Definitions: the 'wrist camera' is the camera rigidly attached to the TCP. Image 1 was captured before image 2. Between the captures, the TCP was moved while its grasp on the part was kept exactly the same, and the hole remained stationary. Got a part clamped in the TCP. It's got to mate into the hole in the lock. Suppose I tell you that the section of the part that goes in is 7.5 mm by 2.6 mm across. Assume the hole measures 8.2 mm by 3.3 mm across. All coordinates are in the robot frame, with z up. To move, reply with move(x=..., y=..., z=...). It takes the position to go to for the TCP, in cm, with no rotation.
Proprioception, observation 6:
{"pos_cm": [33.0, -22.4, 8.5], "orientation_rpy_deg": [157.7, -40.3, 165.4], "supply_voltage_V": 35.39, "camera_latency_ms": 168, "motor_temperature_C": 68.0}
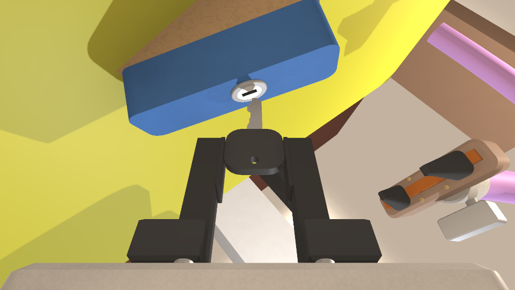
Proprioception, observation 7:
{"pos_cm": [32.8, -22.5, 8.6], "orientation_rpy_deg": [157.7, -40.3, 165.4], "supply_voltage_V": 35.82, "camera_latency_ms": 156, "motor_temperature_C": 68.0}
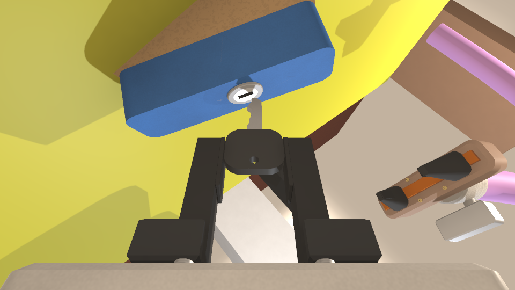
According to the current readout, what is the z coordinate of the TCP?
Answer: 8.6
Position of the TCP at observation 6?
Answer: [33.0, -22.4, 8.5]
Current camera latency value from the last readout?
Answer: 156 ms
